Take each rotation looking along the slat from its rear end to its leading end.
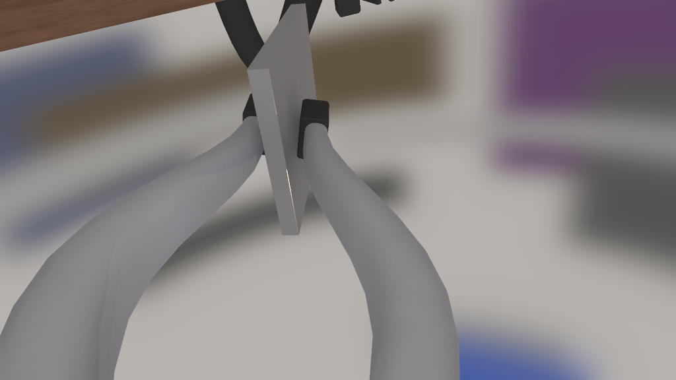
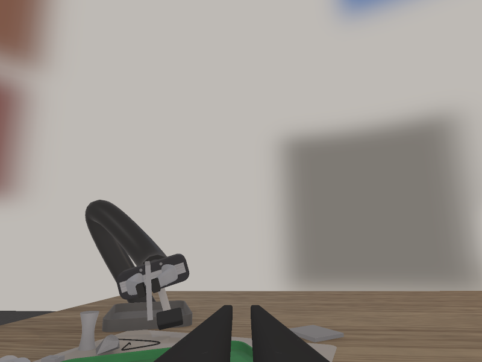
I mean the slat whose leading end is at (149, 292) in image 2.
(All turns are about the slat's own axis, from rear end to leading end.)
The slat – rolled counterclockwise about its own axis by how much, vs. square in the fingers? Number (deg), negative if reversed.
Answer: +12
